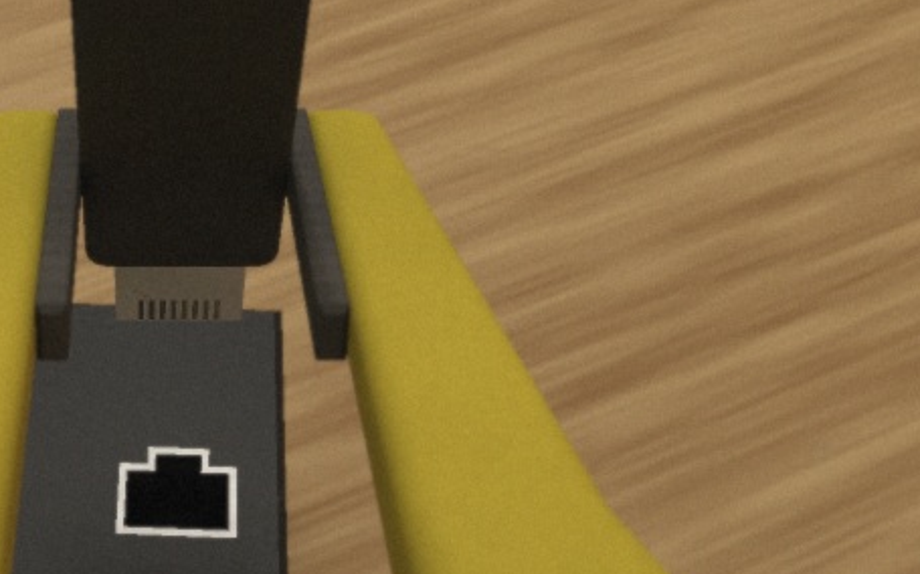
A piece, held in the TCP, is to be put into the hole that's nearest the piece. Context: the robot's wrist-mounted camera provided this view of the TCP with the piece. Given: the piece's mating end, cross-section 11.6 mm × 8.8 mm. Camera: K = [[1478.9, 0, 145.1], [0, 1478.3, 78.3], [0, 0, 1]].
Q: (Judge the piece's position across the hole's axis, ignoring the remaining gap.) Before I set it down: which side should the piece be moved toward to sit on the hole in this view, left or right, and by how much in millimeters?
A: Right, 1 millimeter
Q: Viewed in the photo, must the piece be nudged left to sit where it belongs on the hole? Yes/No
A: No
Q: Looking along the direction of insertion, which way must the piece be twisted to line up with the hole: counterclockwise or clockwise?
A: clockwise
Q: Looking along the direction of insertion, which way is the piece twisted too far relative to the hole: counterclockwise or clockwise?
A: counterclockwise
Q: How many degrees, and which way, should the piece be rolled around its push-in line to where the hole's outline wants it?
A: 2° clockwise.
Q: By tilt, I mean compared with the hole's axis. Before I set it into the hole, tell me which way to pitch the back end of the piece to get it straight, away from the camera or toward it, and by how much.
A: Away from the camera by 3°
